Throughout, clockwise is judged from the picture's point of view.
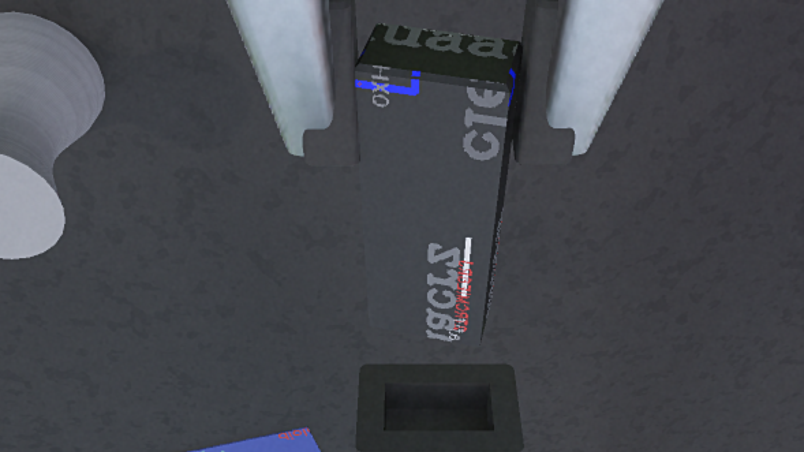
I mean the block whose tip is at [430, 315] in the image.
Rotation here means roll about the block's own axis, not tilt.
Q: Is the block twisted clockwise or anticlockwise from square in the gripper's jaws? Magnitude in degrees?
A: 14° clockwise
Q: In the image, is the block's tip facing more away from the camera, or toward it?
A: Away
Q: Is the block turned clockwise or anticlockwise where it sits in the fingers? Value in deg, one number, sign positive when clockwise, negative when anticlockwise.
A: 14
